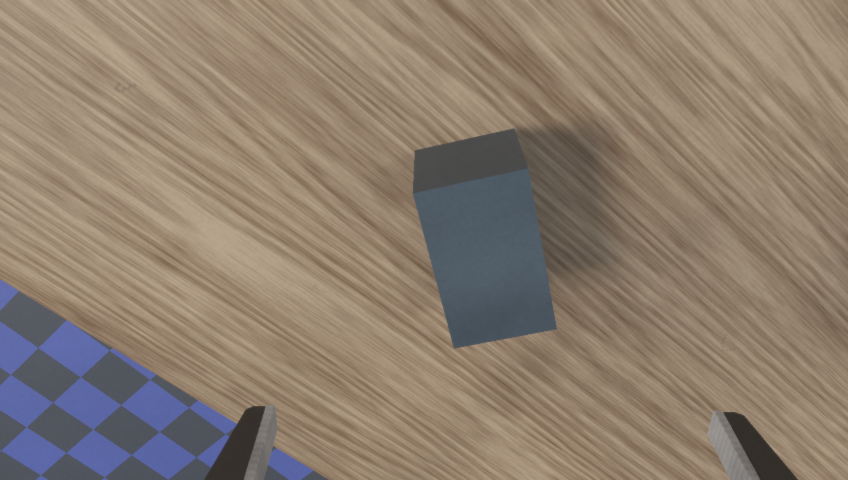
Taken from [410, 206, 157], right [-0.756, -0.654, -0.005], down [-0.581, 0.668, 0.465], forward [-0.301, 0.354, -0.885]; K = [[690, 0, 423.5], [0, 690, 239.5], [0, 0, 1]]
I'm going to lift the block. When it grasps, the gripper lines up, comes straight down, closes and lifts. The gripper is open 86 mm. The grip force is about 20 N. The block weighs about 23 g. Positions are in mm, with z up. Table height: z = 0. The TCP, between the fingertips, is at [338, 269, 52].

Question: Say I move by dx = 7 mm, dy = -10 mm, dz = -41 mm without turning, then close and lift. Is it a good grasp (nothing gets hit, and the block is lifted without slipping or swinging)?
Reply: Yes.

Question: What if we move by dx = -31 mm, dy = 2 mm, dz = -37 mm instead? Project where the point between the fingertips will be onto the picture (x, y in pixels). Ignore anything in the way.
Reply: [560, 384]

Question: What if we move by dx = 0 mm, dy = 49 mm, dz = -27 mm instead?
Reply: [353, 455]

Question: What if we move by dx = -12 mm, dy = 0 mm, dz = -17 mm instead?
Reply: [526, 393]

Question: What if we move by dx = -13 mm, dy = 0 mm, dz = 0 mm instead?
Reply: [540, 451]

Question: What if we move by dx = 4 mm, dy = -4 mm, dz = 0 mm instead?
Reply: [492, 395]

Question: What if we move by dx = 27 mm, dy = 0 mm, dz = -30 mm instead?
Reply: [396, 266]
